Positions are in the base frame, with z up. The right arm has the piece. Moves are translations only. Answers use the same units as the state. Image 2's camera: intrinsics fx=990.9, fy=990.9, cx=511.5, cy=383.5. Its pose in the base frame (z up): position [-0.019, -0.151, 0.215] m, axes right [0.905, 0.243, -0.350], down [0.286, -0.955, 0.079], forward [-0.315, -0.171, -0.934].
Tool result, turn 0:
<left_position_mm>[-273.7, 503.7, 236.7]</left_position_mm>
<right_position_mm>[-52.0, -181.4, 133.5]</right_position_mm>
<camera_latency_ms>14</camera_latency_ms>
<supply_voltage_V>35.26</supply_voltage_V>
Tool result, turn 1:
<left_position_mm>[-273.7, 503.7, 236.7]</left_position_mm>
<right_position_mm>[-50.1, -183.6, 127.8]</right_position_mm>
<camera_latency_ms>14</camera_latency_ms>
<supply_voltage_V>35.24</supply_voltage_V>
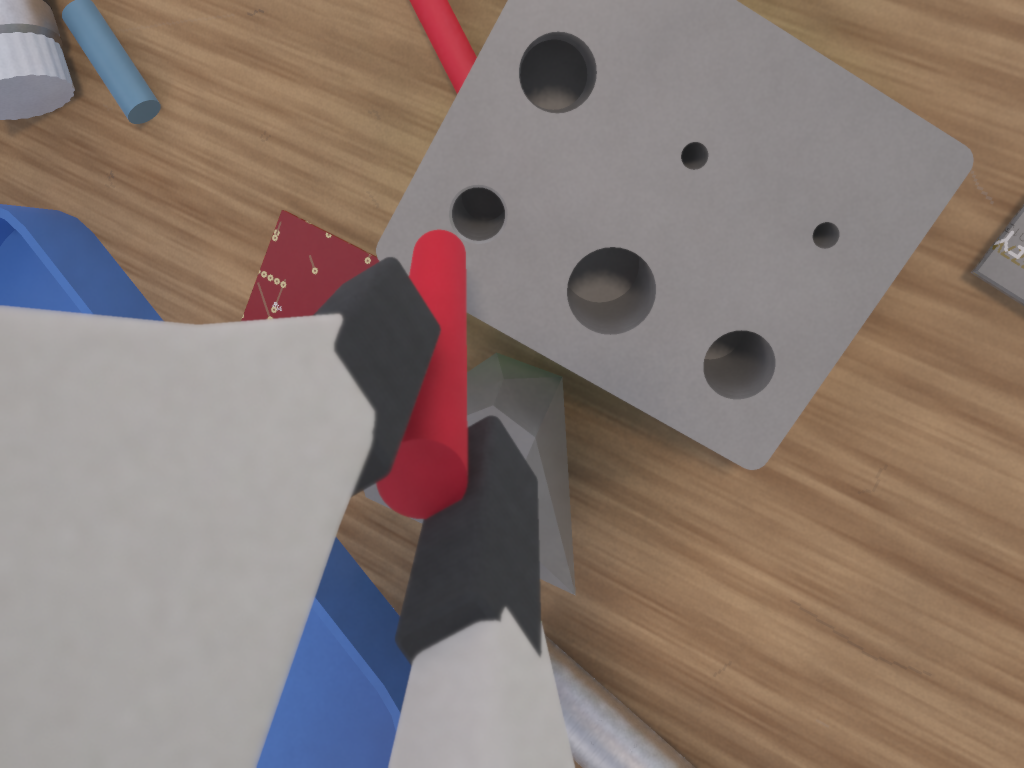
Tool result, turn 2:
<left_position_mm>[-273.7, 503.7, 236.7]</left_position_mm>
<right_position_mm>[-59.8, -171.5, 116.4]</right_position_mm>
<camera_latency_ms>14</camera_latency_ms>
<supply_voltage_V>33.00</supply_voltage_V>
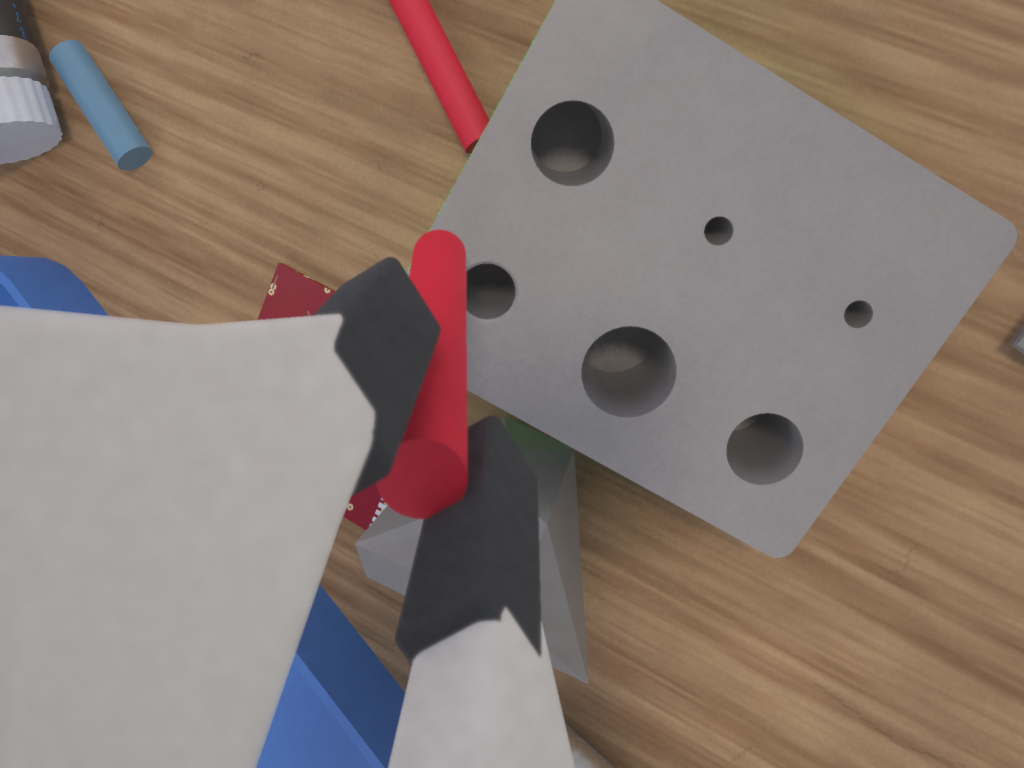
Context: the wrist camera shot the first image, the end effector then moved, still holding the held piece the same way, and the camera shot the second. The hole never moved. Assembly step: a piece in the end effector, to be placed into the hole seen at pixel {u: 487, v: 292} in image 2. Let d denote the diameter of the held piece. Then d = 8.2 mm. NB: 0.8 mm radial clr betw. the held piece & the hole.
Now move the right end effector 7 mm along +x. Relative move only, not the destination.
[7.0, 0.0, 0.0]
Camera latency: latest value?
14 ms
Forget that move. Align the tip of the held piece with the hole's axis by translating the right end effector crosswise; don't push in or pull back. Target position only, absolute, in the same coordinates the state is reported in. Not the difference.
[-52.2, -178.4, 112.5]
